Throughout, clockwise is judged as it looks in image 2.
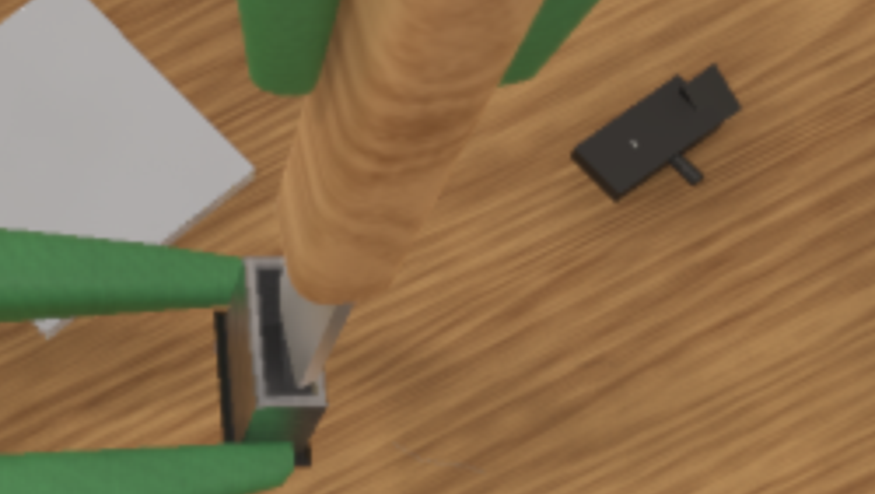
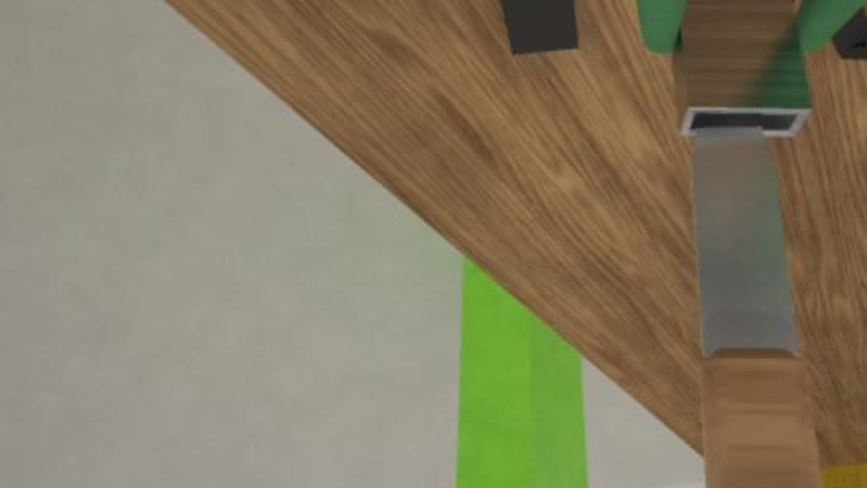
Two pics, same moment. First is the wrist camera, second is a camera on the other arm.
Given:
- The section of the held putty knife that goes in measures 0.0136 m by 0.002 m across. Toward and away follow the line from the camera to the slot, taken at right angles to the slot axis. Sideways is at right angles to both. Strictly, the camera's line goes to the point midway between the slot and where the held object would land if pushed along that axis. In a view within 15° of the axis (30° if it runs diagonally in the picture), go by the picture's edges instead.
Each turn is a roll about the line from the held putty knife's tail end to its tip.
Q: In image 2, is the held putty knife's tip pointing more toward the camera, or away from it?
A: away
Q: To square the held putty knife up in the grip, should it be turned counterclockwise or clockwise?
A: clockwise
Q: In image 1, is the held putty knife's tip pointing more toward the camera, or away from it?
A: away
